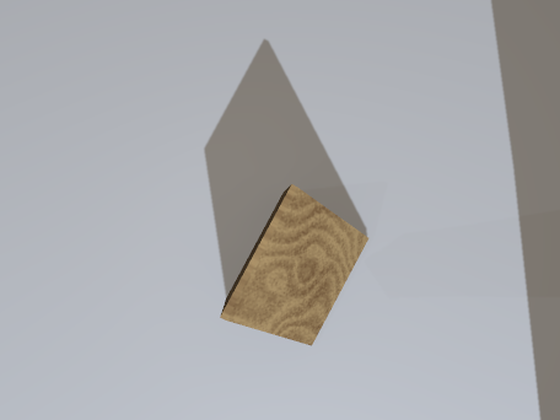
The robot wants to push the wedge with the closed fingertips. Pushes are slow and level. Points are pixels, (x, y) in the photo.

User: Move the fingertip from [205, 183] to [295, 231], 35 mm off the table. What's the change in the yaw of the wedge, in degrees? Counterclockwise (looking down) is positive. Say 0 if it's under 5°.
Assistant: -31
